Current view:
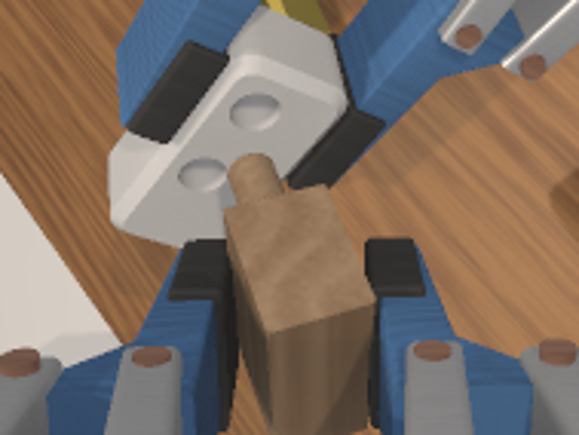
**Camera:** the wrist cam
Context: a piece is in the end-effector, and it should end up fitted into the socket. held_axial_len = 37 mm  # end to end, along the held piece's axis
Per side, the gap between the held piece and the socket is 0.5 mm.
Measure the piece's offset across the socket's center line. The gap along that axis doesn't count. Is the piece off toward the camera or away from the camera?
away from the camera
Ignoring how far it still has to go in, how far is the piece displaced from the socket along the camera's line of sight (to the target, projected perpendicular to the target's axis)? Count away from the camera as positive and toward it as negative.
+4.4 mm
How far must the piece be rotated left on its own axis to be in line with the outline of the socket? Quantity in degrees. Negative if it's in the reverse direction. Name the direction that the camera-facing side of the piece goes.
-35
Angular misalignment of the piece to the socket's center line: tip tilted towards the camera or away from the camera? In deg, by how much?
towards, 1 degree
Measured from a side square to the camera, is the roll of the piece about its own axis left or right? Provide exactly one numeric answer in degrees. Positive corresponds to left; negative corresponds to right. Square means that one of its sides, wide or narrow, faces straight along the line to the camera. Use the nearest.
-10
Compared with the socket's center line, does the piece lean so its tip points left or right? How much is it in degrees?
left, 10 degrees
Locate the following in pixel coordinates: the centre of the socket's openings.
[228, 144]
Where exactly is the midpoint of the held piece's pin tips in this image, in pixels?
[252, 201]
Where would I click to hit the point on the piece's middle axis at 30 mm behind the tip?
[307, 346]
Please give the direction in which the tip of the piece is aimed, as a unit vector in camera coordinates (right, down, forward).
[-0.36, -0.72, 0.60]
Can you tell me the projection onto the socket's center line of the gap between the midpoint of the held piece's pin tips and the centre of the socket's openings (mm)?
9.3 mm
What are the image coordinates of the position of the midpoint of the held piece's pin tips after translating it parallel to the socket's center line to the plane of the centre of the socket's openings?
[246, 160]
